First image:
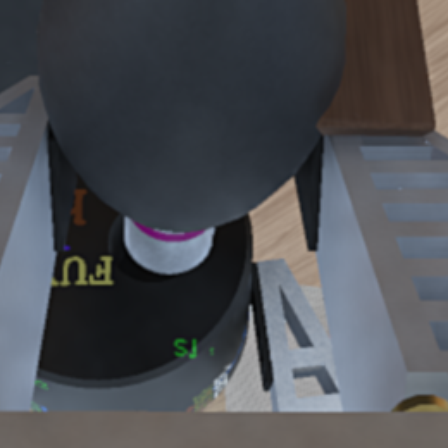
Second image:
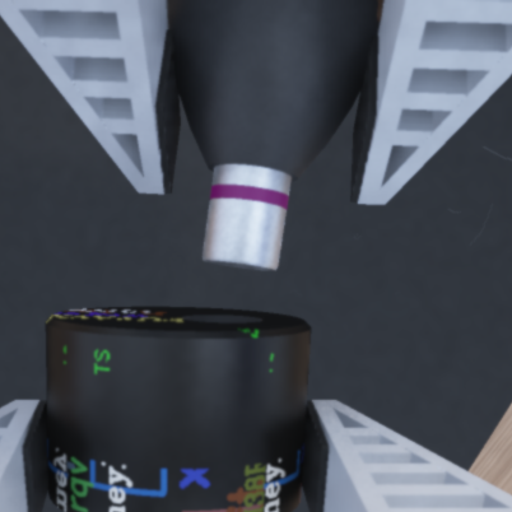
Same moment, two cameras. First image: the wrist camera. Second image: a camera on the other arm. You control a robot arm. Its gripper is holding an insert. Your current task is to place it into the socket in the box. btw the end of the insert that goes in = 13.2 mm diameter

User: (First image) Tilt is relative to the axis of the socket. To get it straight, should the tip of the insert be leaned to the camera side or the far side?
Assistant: Lean it 5.2° to the far side.
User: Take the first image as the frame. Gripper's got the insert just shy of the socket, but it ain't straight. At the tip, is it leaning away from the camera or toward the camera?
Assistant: Toward
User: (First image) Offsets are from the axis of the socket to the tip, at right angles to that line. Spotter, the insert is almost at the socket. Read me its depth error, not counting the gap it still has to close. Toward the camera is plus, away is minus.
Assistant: +4 mm
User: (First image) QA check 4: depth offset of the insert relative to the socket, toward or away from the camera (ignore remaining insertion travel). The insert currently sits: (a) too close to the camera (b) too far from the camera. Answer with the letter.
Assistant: a
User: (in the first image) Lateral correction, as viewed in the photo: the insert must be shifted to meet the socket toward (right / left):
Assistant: Left
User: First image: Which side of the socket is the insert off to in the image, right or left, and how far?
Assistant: Right, 2 mm
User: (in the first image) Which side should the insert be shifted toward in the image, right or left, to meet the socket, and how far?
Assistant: Left, 2 mm
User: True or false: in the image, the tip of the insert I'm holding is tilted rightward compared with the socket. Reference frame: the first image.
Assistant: False
